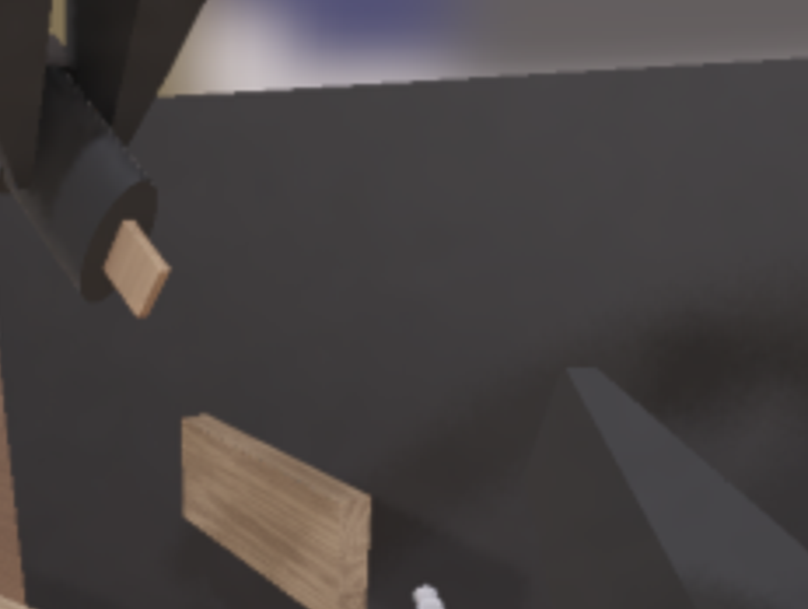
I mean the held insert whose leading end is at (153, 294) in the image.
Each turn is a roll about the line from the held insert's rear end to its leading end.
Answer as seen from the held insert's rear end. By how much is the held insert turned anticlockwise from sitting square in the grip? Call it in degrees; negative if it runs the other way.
16
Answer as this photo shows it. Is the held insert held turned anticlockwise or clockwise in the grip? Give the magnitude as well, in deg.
Clockwise, 16°
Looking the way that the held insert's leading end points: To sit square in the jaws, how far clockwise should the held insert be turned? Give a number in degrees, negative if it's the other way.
16
